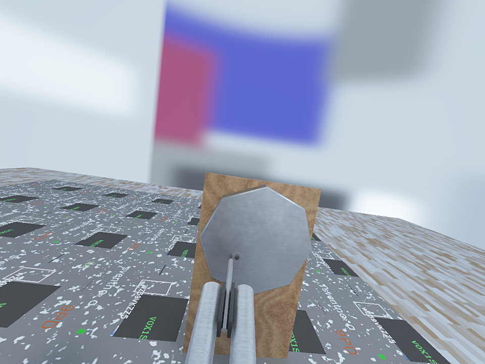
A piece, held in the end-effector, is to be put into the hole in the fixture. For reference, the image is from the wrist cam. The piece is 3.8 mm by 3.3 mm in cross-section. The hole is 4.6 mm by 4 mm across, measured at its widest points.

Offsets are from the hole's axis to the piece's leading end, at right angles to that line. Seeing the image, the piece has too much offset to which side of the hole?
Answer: The left
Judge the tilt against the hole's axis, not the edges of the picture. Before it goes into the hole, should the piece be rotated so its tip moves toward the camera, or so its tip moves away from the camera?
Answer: It should be rotated so its tip moves away from the camera.
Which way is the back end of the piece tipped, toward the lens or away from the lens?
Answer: Away from the lens
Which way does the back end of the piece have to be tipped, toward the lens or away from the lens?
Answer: Toward the lens
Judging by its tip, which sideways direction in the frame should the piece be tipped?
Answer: Left
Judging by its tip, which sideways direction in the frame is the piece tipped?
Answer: Right
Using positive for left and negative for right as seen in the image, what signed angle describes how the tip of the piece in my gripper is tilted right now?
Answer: -5.6°
